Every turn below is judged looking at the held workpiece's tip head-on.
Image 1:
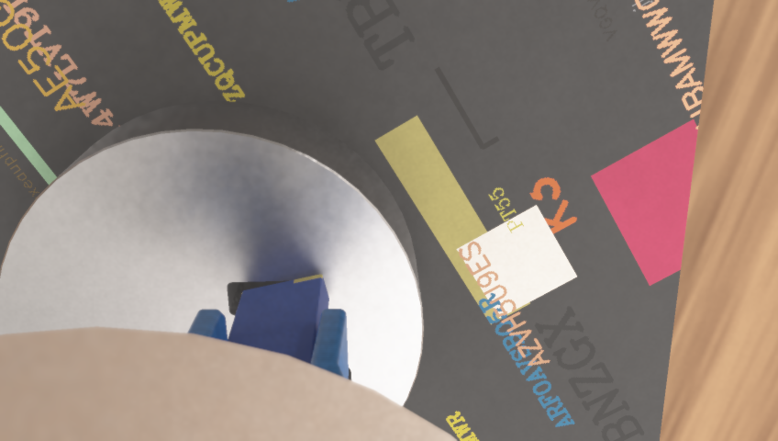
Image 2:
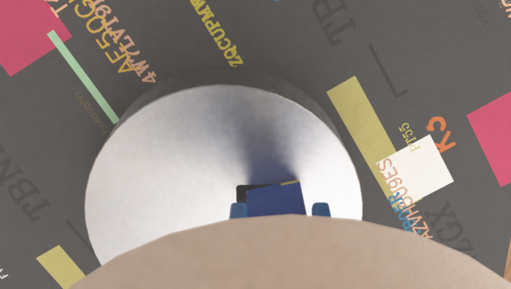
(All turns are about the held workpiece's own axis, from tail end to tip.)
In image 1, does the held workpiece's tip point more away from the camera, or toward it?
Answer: Away
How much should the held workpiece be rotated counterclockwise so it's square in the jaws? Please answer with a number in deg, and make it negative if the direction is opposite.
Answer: 12
